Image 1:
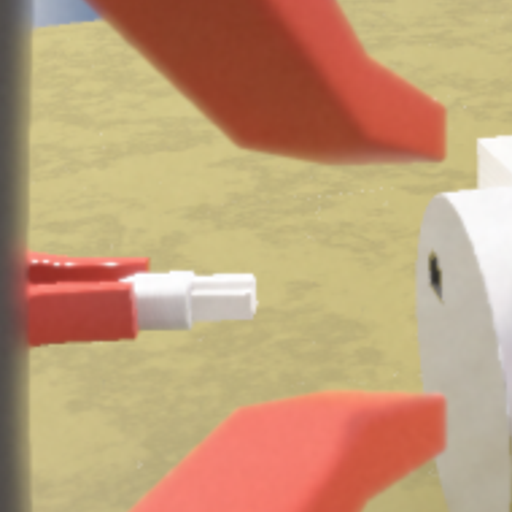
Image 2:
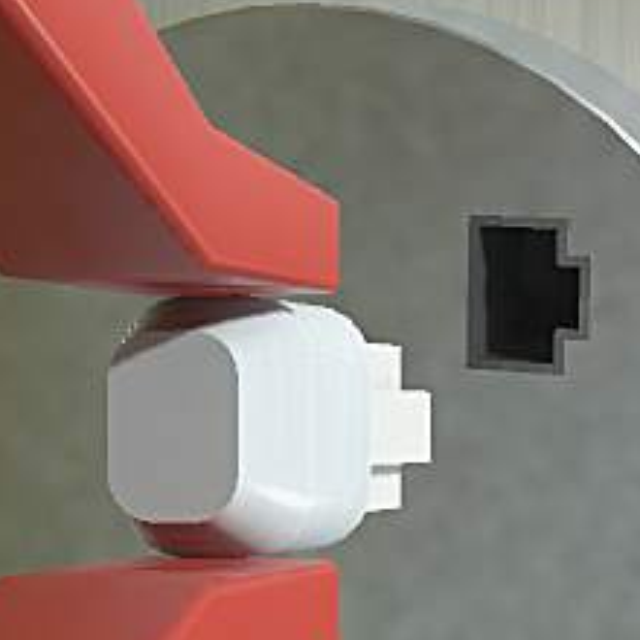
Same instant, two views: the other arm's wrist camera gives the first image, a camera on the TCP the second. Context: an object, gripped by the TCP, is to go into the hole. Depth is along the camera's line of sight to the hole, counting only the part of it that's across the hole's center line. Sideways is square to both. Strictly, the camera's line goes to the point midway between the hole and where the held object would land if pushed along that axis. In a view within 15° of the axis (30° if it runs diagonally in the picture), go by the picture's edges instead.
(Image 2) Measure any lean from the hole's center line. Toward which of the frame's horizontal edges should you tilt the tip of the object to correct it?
Toward the top edge

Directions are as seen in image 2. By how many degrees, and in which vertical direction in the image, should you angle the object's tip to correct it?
9° up

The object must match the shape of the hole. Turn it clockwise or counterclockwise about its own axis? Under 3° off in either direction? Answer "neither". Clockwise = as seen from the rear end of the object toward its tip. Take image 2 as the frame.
clockwise

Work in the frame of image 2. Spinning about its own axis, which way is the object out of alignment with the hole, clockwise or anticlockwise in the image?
It's out anticlockwise.

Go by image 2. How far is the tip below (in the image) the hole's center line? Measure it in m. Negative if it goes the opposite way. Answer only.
0.0036

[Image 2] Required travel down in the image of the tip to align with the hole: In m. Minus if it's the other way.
-0.0036

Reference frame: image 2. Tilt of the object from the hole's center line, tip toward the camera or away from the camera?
away
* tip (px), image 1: (254, 299)
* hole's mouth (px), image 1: (435, 277)
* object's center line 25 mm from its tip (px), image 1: (153, 301)
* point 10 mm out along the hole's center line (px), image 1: (396, 282)
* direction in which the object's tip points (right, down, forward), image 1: [1.00, -0.03, 0.01]
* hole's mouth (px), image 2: (516, 294)
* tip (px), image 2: (358, 426)
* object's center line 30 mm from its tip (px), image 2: (203, 426)
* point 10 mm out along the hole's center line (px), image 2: (484, 310)
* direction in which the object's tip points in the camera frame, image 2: [0.35, 0.00, 0.94]
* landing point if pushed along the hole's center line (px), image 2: (529, 332)
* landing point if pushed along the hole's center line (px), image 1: (438, 277)
